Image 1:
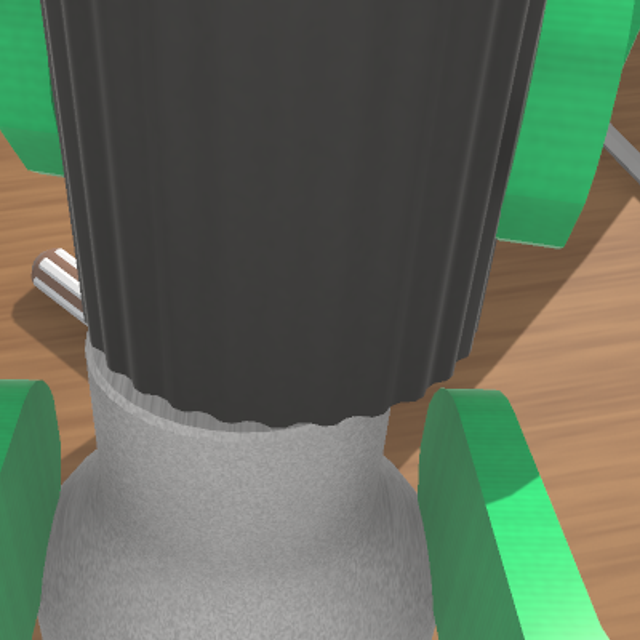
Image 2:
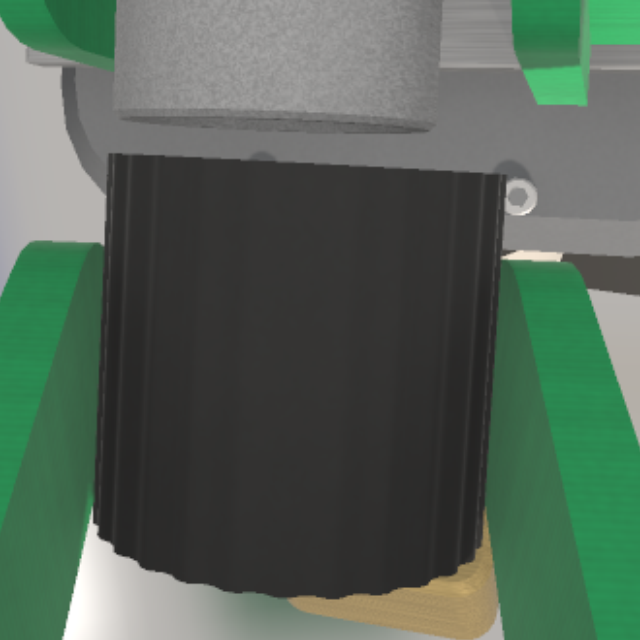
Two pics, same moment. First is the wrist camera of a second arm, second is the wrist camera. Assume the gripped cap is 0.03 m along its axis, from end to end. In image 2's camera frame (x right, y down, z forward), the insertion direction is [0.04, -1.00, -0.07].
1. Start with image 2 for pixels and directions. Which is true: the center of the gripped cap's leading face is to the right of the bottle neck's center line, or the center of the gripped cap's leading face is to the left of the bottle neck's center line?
right
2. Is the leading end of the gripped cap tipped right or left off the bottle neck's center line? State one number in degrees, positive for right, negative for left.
1
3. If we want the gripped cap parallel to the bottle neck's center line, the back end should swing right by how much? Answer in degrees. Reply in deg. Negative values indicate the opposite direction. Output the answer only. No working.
1
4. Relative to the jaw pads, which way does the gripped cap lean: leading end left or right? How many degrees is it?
right, 1°
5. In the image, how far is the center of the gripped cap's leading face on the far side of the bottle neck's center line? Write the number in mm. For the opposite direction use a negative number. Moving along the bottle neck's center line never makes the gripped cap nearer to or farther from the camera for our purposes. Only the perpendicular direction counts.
-1.3
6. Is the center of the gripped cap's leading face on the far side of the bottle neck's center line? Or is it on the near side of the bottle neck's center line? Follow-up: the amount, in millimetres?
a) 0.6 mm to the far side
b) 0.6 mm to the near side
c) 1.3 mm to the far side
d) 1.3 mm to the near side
d
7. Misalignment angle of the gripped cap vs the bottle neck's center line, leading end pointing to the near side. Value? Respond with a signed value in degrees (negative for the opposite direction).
0
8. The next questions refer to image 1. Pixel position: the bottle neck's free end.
(242, 331)
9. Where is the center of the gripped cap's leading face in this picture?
(279, 298)
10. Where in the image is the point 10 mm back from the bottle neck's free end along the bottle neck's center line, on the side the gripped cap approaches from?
(244, 226)
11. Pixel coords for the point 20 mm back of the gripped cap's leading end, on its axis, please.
(288, 52)
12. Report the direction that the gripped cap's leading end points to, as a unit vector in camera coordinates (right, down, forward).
[0.00, 0.78, 0.63]
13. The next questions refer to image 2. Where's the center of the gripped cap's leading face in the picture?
(307, 164)
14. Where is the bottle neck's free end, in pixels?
(274, 125)
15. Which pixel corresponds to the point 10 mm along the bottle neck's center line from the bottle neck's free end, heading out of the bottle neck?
(270, 245)
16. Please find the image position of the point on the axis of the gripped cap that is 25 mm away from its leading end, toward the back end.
(290, 463)
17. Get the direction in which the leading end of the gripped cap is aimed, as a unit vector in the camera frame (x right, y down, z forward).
[0.05, -1.00, -0.07]
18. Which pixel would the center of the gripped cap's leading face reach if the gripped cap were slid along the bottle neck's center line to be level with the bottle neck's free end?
(308, 126)
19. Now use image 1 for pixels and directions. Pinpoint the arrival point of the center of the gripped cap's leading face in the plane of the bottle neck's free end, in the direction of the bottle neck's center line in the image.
(277, 328)
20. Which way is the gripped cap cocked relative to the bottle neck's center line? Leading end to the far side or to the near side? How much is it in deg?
0°
